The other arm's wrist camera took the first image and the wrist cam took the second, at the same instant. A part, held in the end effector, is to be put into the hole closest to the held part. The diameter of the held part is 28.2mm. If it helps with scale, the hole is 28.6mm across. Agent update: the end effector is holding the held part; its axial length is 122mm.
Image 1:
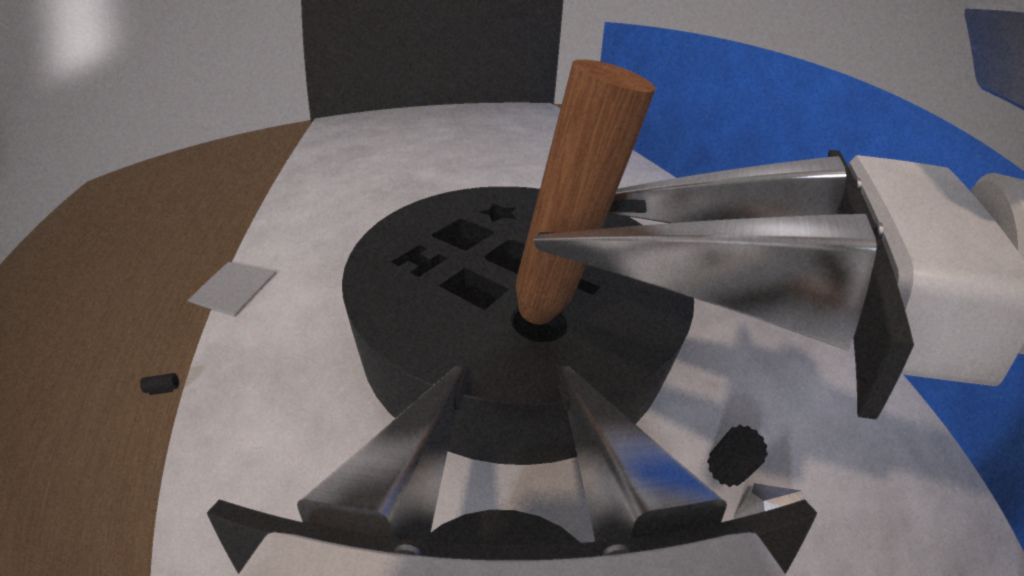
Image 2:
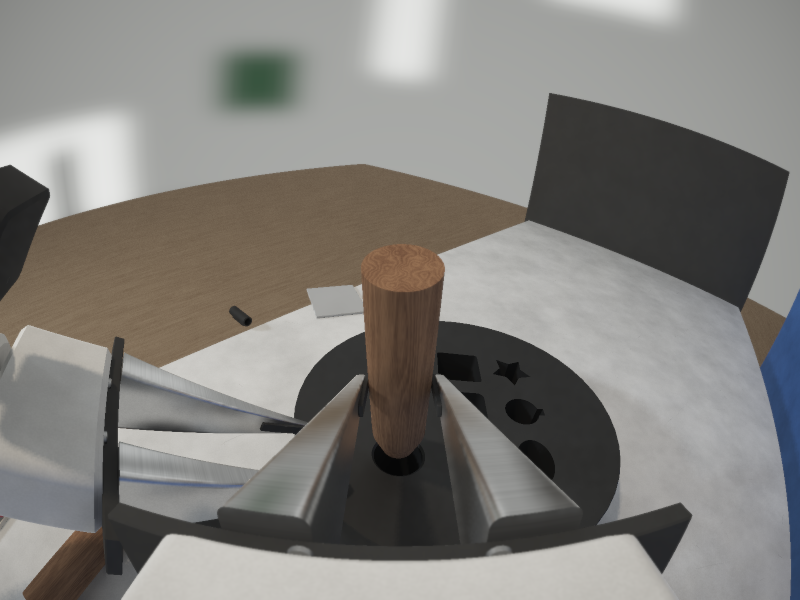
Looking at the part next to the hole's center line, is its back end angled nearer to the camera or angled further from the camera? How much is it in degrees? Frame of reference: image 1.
Nearer, 9°

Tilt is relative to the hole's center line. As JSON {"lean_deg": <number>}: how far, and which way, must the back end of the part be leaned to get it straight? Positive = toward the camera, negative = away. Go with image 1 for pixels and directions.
{"lean_deg": -9}
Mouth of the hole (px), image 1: [540, 320]
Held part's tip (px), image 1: [537, 309]
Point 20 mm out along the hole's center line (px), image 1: [544, 290]
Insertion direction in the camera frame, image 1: [-0.06, 0.79, 0.61]
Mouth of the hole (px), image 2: [398, 454]
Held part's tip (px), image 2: [398, 443]
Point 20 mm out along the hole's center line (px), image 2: [402, 433]
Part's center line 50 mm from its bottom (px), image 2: [399, 393]
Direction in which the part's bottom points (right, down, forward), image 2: [-0.02, 0.77, 0.64]
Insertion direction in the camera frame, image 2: [-0.11, 0.87, 0.48]
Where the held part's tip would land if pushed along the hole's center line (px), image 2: [396, 451]
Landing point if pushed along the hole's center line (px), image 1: [535, 319]

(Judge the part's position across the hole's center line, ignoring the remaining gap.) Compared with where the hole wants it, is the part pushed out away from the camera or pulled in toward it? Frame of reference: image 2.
Pushed out

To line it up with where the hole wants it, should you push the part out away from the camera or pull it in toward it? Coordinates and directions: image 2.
Pull in

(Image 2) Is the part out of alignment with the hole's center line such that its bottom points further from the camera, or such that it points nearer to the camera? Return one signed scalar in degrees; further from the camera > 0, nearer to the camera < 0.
+12

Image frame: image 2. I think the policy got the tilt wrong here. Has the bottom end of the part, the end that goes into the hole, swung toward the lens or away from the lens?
away
